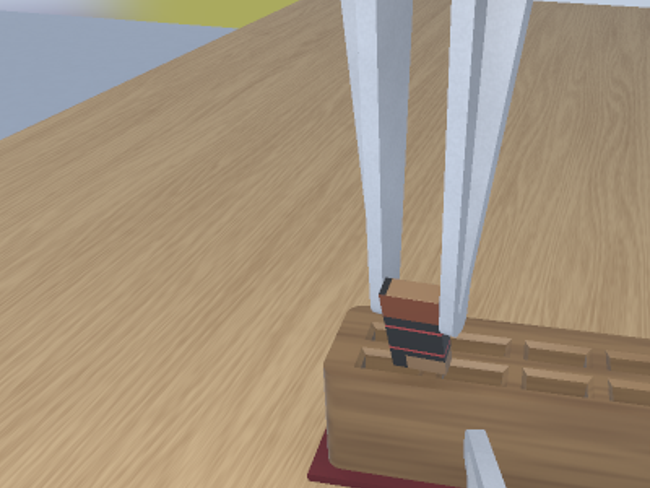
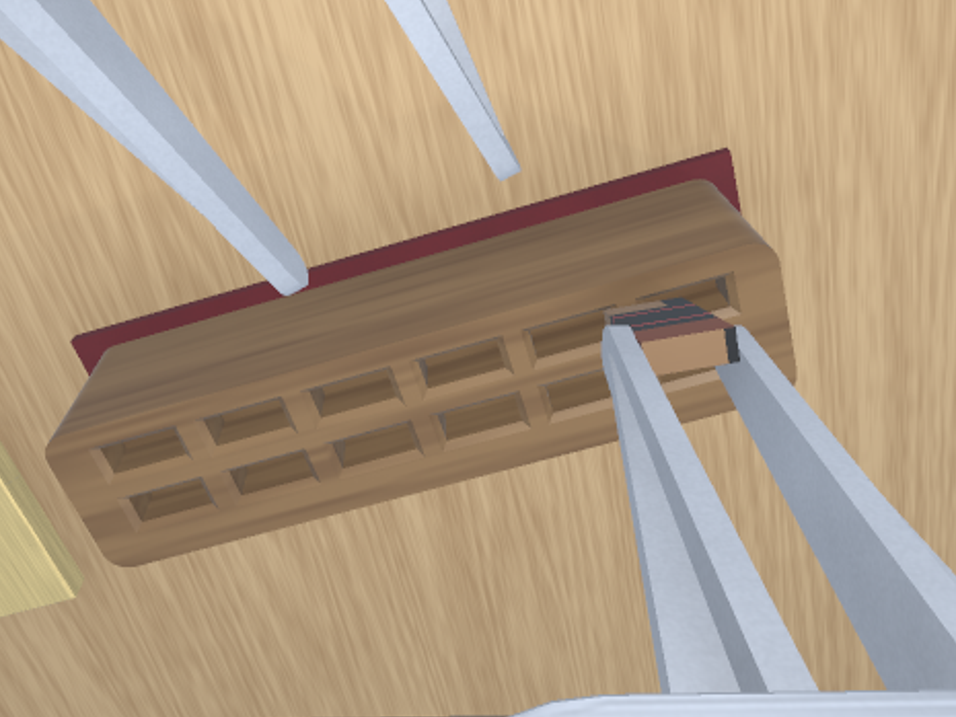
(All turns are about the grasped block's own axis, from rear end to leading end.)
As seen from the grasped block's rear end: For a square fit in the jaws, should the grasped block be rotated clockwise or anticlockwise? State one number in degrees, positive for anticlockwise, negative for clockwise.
-10
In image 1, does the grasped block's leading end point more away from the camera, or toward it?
away
